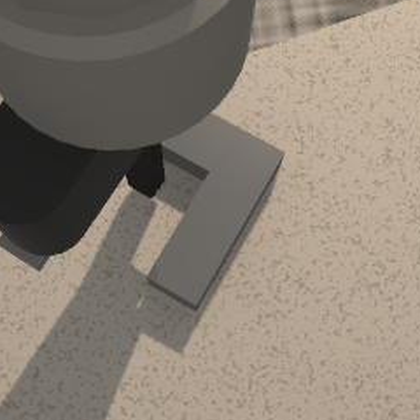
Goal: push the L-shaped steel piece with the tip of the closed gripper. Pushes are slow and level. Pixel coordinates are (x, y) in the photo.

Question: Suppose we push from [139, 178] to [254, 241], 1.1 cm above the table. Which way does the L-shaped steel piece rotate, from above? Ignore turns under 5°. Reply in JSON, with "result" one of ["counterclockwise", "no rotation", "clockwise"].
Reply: {"result": "counterclockwise"}
